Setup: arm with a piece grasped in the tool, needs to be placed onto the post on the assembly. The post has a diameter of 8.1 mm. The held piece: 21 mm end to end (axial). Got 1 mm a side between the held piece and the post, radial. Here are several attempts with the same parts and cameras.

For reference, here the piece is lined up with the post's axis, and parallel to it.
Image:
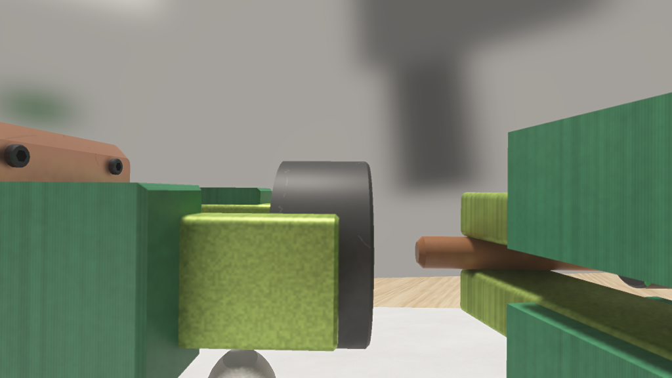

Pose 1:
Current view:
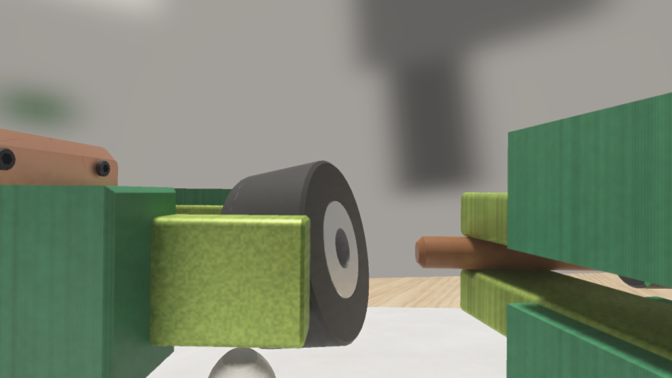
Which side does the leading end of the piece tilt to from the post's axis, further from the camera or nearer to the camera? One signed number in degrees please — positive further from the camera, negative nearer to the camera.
-19
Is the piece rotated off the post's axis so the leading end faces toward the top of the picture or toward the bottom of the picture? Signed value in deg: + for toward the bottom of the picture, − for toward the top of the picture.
-8
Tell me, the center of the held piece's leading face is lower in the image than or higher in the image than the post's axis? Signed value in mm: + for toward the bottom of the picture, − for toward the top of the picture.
-0.7
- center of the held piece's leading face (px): (342, 248)
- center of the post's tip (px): (416, 252)
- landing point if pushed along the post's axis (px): (417, 249)

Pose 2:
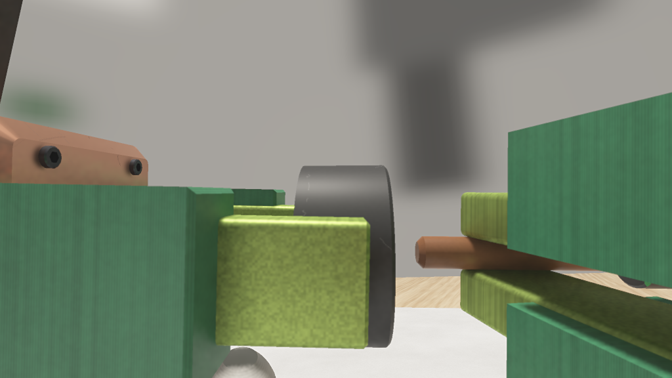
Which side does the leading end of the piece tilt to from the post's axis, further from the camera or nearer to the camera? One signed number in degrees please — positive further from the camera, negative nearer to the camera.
-1
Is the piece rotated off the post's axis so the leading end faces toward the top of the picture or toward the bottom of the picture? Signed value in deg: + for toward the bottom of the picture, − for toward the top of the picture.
-1
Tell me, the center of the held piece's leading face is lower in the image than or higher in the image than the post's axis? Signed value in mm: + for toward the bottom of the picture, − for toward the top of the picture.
0.2
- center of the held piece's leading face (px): (385, 252)
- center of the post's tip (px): (416, 252)
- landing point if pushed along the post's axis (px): (414, 253)

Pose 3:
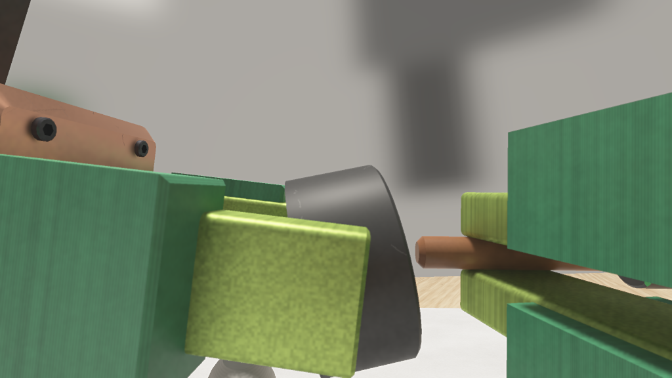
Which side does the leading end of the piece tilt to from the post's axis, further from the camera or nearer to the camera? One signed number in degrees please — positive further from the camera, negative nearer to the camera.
3
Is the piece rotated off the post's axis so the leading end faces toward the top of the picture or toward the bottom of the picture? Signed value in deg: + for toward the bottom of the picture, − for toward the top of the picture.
-12
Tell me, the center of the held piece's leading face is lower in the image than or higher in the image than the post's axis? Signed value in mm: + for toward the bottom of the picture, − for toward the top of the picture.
1.2
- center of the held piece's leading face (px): (389, 256)
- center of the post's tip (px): (416, 252)
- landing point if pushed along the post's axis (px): (420, 257)

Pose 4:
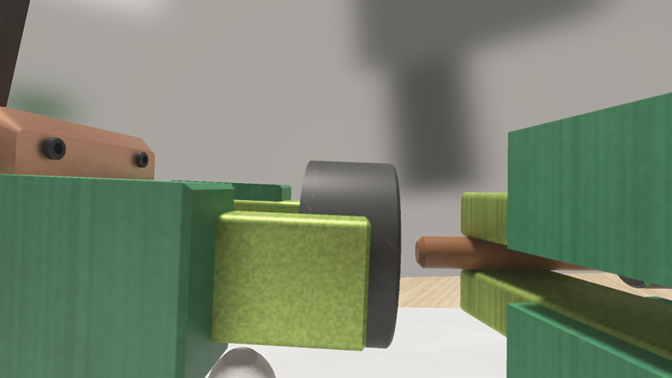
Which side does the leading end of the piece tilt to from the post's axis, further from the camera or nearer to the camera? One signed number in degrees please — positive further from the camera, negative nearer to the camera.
-1
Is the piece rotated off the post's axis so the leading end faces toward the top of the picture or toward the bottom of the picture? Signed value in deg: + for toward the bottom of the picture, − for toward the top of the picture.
2
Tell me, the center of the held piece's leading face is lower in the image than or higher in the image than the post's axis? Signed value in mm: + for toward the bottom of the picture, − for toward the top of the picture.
0.2
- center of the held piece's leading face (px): (389, 252)
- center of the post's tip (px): (416, 252)
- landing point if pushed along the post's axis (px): (415, 252)

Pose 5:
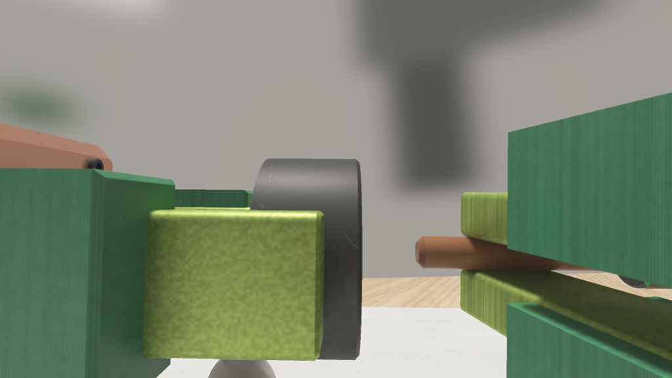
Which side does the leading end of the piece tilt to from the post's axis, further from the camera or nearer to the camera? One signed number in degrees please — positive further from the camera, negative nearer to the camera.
0
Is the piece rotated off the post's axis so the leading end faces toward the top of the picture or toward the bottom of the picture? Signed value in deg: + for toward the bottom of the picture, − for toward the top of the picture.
0
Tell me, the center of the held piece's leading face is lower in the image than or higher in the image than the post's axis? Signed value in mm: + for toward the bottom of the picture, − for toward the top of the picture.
0.9
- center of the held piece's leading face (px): (358, 255)
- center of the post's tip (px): (416, 252)
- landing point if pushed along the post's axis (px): (421, 255)

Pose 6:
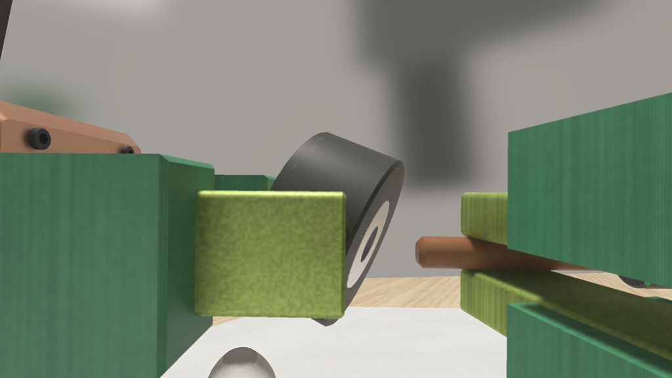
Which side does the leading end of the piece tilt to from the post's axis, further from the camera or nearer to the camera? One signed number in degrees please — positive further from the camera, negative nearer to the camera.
-13
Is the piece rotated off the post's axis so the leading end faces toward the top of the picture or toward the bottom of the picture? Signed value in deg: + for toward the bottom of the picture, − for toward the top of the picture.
24
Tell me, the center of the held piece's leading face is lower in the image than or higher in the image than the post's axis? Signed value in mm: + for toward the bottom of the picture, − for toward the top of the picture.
-1.8
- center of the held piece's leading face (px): (369, 244)
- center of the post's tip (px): (416, 252)
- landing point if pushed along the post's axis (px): (416, 244)

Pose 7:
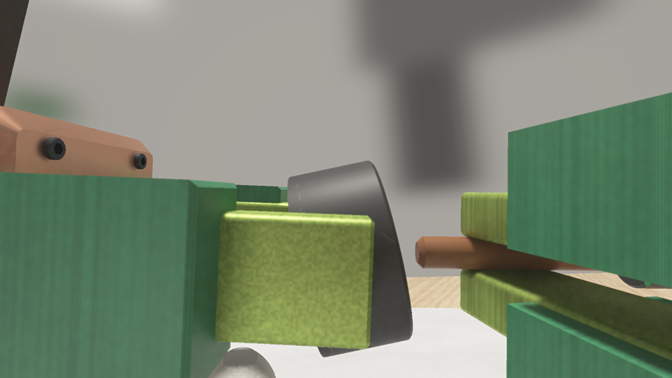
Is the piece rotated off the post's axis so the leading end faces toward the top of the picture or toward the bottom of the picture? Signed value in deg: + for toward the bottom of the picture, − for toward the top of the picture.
-12
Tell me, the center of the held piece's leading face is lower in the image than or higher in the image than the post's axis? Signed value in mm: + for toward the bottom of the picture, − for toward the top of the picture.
-1.4
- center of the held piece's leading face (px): (388, 246)
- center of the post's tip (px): (416, 252)
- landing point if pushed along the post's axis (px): (415, 246)
